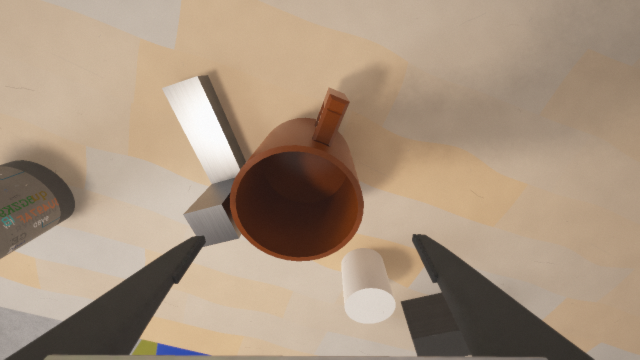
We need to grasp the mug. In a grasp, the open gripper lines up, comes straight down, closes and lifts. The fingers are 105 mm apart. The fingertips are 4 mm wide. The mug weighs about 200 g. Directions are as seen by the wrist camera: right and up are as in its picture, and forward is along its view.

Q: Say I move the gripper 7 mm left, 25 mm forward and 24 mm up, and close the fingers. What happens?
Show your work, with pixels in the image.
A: Open fingertips: [211, 189] and [384, 187]
Their height above the table: 71 mm
Way in: clear.
The fingers overlap it by 5 mm from their tips.
Width at the pads: 77 mm
Once gripped, the pads press on it about 20° from head-on.
Weight: about 200 g
Center of mass: [305, 172], 7 mm horizontally from the middle of where it's gripped
The pads can hold that.
Answer: It's held firmly, and lifts cleanly.
